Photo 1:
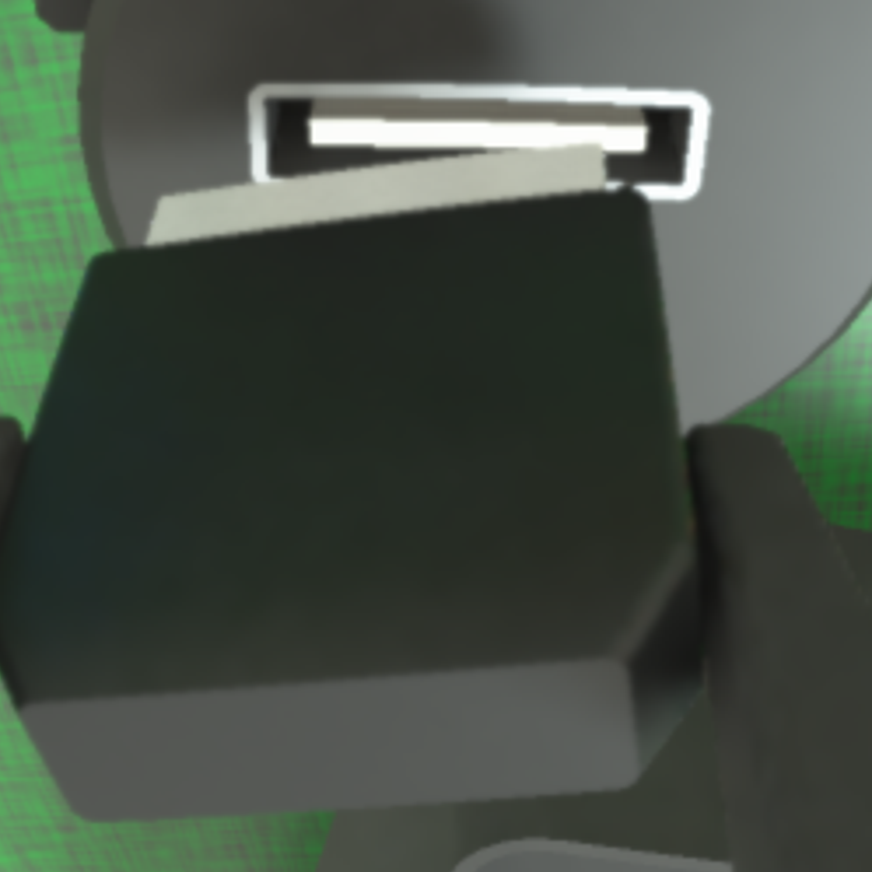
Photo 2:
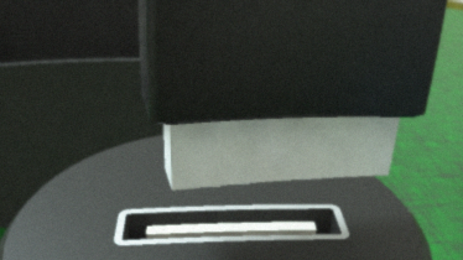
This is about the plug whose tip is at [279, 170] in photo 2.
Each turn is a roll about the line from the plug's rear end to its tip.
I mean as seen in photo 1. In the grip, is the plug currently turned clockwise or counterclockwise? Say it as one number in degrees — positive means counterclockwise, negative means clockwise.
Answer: 10
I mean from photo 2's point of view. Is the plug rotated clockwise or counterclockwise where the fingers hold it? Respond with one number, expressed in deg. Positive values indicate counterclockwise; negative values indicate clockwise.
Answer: 10
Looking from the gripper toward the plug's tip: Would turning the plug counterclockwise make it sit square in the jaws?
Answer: no
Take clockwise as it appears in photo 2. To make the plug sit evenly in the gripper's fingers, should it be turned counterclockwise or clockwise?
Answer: clockwise
